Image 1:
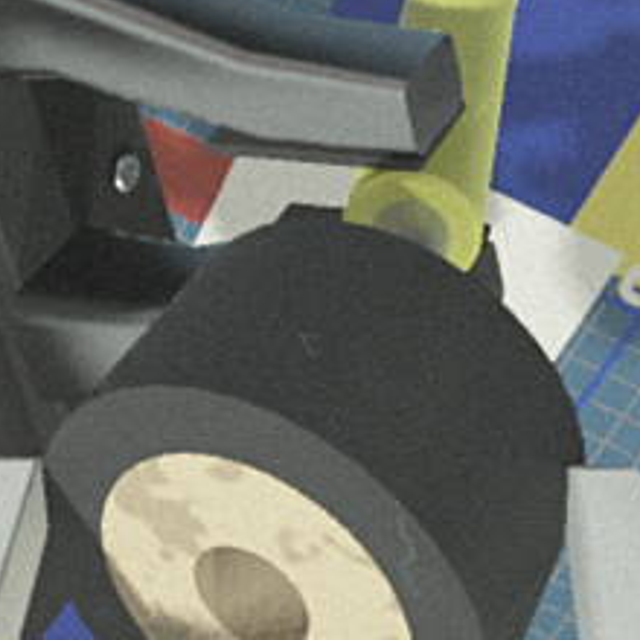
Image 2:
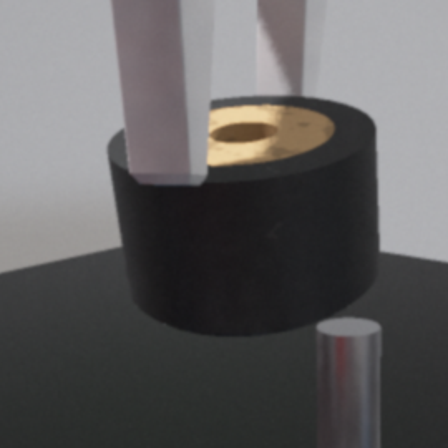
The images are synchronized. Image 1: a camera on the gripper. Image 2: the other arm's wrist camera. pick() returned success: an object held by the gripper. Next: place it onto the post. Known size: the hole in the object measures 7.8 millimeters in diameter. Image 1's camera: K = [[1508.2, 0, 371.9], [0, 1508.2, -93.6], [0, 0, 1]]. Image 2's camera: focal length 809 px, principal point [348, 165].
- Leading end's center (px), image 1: [378, 401]
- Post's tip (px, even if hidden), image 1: [359, 471]
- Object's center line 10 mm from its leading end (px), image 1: [312, 503]
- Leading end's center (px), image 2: [256, 271]
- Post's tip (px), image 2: [348, 326]
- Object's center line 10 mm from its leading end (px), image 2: [249, 196]
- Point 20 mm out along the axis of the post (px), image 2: [348, 156]
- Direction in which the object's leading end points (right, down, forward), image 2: [0.04, 0.93, 0.36]
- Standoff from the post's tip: 5.5 mm
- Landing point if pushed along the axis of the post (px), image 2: [257, 315]
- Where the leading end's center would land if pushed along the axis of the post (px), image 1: [389, 348]
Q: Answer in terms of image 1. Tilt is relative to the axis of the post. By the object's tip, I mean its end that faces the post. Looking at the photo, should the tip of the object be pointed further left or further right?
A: It should be pointed further left.
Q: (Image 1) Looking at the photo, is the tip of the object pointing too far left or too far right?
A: It's pointing too far right.
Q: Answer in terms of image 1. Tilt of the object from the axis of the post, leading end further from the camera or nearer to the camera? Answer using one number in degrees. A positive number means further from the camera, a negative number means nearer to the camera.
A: -4
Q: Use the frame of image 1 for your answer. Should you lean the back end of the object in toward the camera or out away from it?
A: toward
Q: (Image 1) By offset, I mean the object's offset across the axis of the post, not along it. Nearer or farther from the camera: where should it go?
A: farther
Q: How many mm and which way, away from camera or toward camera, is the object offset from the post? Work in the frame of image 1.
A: 12.1 mm toward the camera.
